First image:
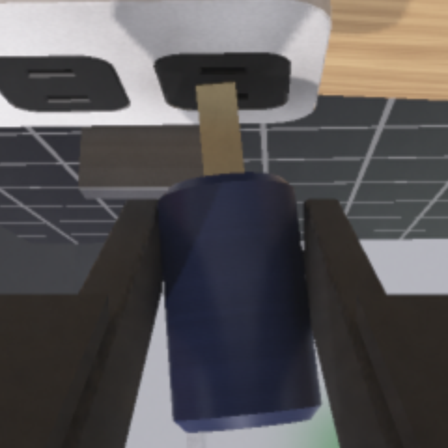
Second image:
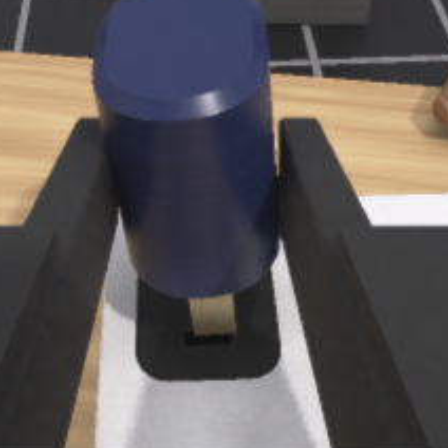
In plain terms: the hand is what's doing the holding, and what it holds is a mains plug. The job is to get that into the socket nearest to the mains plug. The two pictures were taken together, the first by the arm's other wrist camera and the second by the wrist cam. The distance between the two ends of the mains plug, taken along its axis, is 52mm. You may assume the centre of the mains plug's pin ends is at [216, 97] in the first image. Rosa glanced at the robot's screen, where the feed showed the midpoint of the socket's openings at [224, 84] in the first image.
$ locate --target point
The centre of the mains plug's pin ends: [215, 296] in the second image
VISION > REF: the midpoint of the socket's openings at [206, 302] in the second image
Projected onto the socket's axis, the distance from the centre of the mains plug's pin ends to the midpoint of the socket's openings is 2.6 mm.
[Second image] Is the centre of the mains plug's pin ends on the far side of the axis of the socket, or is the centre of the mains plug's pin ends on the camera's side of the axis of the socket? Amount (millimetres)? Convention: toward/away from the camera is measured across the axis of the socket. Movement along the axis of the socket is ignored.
camera's side, 0.9 mm
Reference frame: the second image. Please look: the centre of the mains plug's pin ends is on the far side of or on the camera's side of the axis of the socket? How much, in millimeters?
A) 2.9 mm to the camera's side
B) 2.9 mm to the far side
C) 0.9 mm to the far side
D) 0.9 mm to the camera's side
D
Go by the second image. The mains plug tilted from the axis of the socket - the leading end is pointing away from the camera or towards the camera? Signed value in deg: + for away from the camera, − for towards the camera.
0.3
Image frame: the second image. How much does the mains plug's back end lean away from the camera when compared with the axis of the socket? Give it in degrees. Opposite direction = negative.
-0.3
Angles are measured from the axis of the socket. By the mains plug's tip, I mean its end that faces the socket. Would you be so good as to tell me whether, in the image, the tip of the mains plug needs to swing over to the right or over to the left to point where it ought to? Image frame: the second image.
It needs to swing 5.5° over to the left.
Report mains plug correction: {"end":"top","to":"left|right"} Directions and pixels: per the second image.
{"end":"top","to":"right"}
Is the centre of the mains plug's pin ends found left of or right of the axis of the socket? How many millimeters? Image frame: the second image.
right, 1.5 mm
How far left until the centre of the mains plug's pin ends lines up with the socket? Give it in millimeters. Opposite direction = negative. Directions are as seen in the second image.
1.5
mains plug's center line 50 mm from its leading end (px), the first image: [246, 409]
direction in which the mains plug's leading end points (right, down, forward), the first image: [-0.10, -0.94, 0.32]
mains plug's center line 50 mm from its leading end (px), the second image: [180, 45]
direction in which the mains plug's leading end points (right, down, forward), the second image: [0.10, 0.81, 0.58]
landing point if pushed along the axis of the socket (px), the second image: [215, 307]
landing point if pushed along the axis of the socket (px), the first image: [216, 82]
